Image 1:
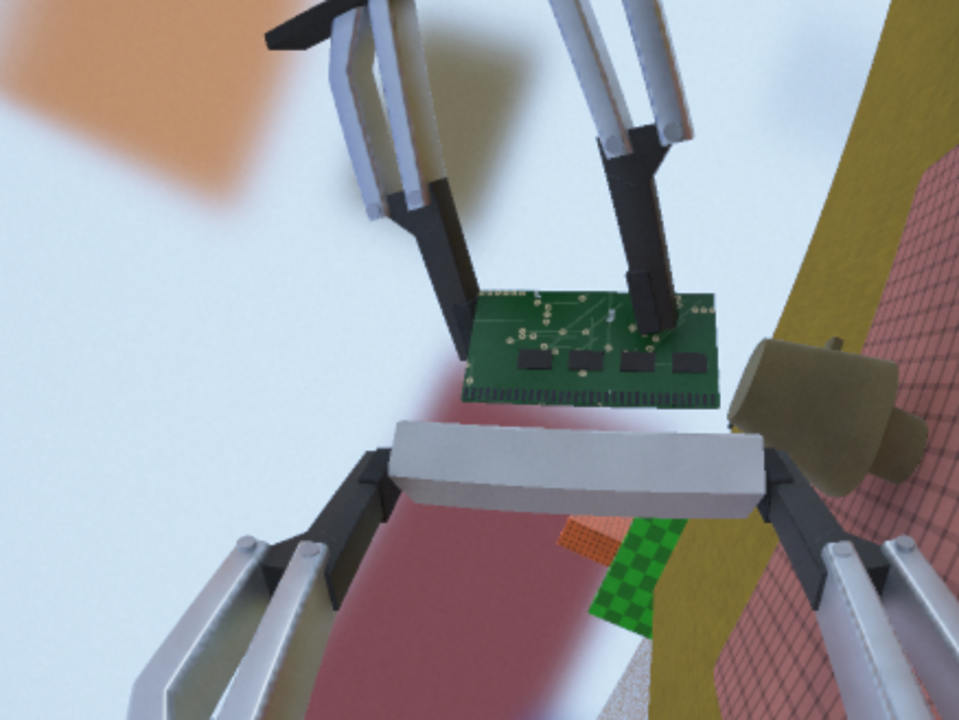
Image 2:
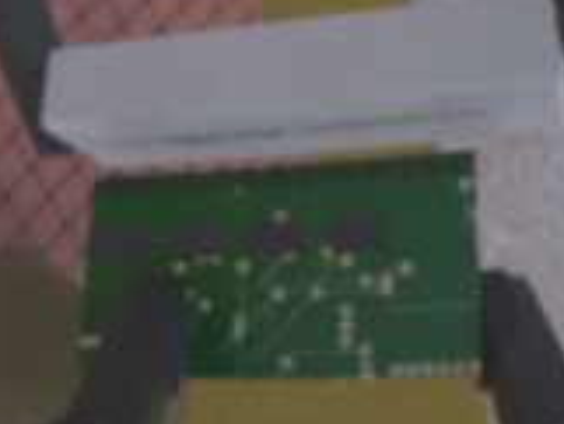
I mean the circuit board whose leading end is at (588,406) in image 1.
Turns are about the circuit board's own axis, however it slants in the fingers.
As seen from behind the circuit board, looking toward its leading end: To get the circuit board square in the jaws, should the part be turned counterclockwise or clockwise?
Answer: Clockwise
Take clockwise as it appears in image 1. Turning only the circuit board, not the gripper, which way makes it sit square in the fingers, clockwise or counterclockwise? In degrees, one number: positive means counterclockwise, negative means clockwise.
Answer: 17
